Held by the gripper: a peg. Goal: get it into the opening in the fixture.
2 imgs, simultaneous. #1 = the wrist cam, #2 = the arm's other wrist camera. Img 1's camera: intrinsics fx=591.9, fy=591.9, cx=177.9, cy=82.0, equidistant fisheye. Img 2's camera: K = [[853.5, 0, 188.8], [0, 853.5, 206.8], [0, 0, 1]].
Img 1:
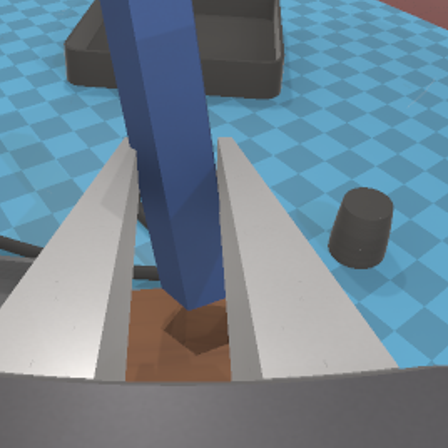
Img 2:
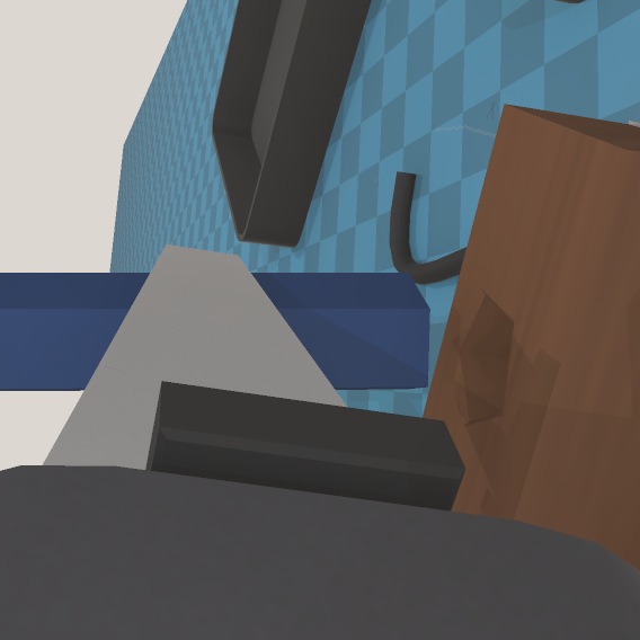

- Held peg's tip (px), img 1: [199, 283]
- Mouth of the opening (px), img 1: [203, 323]
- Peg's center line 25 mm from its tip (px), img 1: [188, 220]
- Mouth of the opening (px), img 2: [480, 359]
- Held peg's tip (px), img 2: [412, 335]
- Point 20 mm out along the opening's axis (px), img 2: [370, 344]
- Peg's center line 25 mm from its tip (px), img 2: [277, 336]
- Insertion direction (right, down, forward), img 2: [0.99, 0.15, 0.08]
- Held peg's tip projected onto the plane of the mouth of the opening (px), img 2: [465, 343]
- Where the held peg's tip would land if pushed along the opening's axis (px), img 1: [198, 307]
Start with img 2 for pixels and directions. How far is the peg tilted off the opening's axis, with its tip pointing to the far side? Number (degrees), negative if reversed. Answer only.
-3
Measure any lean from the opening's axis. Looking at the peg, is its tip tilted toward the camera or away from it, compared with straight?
toward
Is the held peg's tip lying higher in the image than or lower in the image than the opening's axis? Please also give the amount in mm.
Higher, 2.6 mm
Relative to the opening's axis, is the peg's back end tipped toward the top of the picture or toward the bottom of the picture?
Down
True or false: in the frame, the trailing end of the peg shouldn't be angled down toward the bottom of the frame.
True
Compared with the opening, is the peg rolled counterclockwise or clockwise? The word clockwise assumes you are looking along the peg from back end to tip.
Clockwise
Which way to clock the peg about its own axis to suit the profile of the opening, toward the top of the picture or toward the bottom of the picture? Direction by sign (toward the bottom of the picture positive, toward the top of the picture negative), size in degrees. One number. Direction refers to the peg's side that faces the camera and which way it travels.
-7
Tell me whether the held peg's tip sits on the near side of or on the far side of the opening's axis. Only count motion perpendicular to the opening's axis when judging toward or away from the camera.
Far side
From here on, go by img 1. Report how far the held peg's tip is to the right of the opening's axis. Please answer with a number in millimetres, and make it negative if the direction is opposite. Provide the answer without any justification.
-1.6
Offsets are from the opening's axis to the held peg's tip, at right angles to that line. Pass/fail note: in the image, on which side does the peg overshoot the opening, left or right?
Left
